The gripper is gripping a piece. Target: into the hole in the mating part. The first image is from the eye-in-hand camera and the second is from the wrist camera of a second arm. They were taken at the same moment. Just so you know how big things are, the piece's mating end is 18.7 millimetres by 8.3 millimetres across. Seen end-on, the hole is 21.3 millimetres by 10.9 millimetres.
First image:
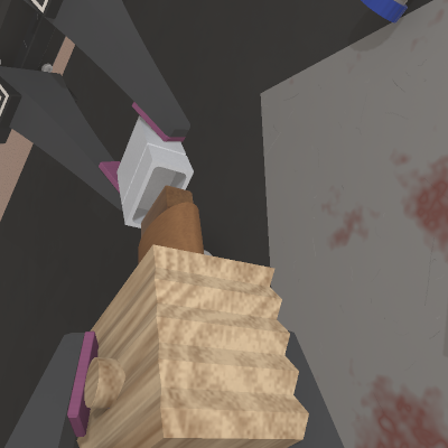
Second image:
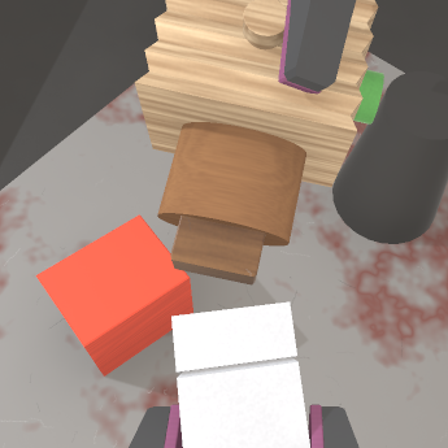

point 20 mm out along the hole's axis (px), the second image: [220, 225]
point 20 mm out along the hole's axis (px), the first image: [170, 236]
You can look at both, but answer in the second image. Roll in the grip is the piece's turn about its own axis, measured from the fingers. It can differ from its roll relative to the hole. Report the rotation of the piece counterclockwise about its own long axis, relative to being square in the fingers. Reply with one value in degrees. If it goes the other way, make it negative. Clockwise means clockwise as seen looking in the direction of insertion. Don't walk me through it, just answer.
-28
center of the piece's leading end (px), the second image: [213, 272]
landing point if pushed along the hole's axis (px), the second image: [217, 315]
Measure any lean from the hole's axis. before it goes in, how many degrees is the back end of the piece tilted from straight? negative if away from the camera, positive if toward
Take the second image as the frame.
-2°
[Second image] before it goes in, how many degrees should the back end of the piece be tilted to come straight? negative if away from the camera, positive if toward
+2°
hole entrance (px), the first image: [159, 198]
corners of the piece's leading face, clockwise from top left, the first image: [165, 184], [190, 191], [165, 226], [141, 221]
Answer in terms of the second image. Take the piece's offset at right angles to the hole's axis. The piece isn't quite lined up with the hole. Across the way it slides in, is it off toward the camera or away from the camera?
toward
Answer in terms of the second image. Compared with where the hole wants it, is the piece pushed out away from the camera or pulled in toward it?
Pulled in
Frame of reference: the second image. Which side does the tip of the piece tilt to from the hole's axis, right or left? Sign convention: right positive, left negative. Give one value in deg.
-19
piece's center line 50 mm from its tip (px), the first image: [177, 377]
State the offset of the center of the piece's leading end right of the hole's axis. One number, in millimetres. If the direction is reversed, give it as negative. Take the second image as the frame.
-2.8
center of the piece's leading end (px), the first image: [165, 206]
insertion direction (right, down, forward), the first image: [-0.25, -0.49, 0.83]
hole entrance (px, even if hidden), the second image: [230, 313]
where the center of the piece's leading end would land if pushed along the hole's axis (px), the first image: [160, 190]
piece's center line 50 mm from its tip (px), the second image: [259, 77]
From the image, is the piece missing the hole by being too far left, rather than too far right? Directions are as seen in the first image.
No
